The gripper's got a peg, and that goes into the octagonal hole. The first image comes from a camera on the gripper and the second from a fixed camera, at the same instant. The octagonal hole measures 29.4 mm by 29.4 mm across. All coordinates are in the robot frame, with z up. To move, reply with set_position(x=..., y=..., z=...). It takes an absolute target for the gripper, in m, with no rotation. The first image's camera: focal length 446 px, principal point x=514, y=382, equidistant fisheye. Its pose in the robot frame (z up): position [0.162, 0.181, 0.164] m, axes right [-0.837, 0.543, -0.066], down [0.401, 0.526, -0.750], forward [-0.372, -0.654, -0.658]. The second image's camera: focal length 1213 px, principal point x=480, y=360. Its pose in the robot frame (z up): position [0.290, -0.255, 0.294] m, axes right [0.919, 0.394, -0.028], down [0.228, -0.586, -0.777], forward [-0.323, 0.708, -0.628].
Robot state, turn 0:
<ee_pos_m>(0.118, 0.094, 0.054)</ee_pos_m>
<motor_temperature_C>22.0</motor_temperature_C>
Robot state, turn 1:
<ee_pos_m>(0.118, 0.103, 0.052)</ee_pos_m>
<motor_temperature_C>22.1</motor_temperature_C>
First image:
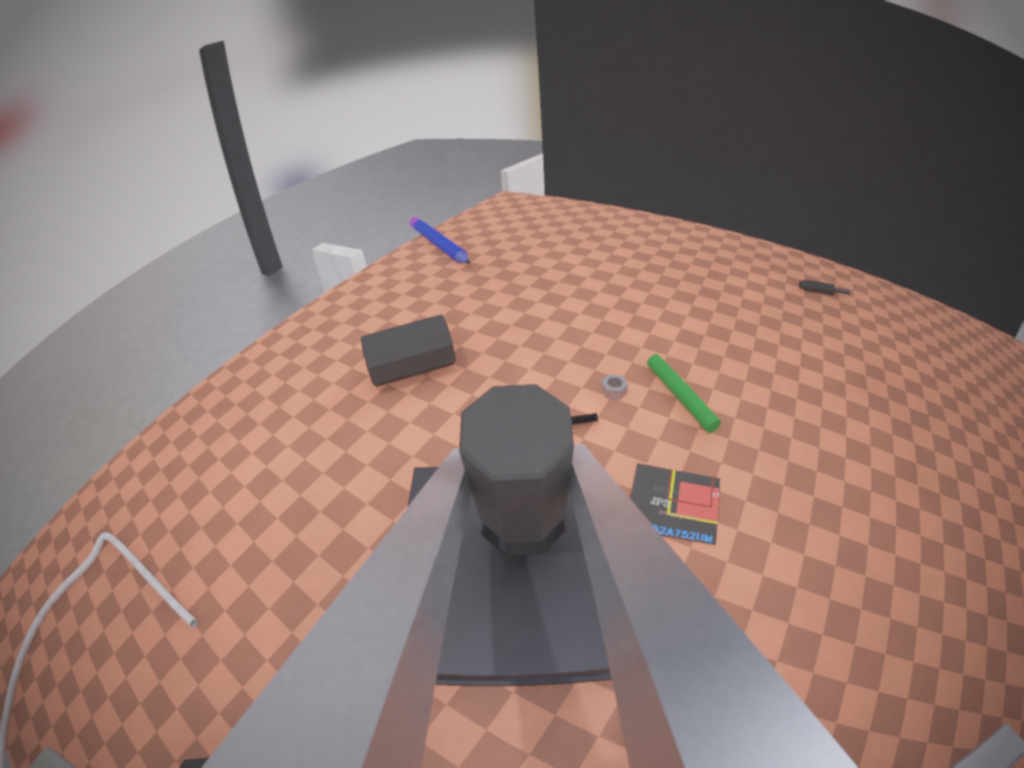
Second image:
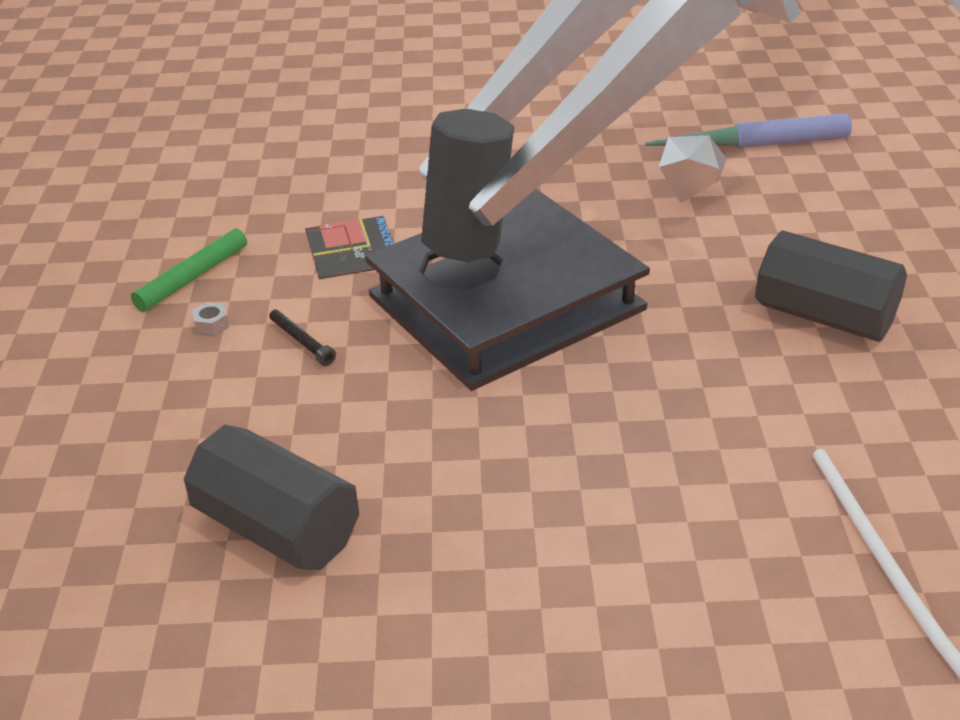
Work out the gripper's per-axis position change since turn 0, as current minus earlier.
(0.000, 0.009, -0.002)
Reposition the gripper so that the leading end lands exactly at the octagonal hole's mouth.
set_position(x=0.118, y=0.103, z=0.042)
